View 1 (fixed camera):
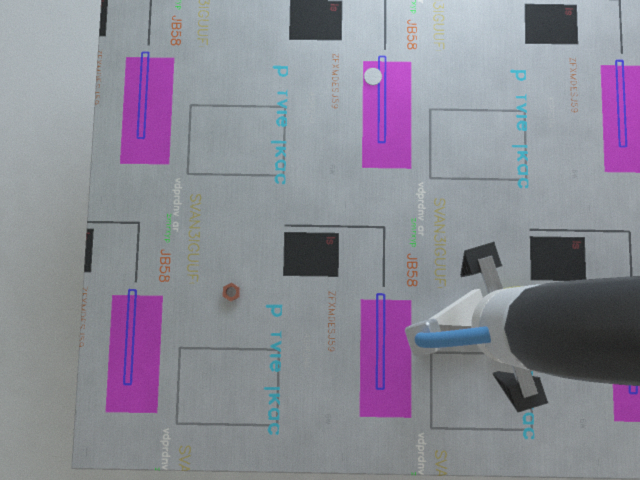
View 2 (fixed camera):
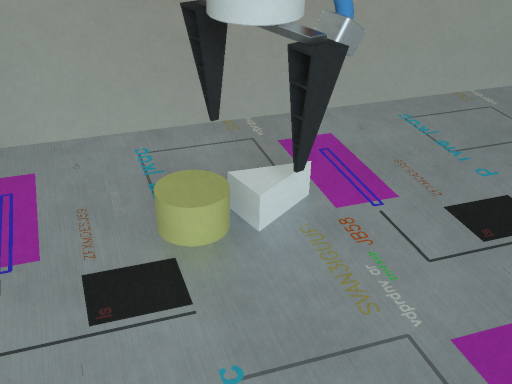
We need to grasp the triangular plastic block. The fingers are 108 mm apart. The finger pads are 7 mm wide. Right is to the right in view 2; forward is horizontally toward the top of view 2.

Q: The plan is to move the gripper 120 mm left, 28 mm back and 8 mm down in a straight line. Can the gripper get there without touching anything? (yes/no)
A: yes
